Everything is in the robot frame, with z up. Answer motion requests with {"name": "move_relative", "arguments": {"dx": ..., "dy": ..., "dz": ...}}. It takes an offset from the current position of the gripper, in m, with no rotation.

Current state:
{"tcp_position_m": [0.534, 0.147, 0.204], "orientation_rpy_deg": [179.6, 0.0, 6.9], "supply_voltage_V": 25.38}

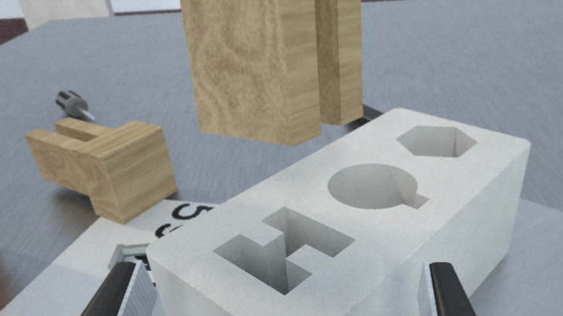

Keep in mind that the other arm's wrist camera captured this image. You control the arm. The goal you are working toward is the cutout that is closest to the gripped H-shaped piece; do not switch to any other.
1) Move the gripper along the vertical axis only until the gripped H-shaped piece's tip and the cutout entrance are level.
{"name": "move_relative", "arguments": {"dx": 0.000, "dy": 0.000, "dz": -0.048}}

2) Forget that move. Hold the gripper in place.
{"name": "move_relative", "arguments": {"dx": 0.000, "dy": 0.000, "dz": 0.000}}
